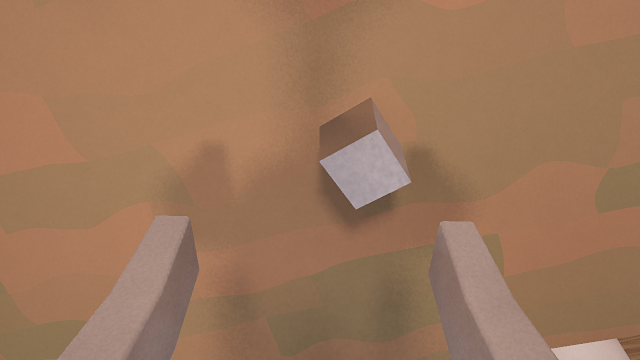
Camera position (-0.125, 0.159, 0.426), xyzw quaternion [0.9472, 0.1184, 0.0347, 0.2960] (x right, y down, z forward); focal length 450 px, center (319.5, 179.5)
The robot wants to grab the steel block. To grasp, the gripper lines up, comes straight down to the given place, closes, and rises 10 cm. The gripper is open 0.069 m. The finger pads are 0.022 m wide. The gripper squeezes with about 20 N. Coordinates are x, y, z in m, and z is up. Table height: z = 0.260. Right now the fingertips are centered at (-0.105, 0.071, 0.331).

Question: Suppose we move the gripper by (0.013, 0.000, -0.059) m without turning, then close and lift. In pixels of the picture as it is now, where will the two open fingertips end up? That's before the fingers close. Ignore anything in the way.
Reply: (261, 150) and (433, 154)

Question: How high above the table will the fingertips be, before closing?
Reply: 0.012 m

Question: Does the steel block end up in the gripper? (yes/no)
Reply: yes

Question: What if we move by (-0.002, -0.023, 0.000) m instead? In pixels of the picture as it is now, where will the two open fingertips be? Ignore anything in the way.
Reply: (180, 296) and (398, 300)

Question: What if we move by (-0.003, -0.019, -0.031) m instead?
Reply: (200, 222) and (387, 226)

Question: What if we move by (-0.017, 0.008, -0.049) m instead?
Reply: (180, 126) and (370, 130)

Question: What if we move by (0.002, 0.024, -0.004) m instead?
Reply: (216, 170) and (473, 176)
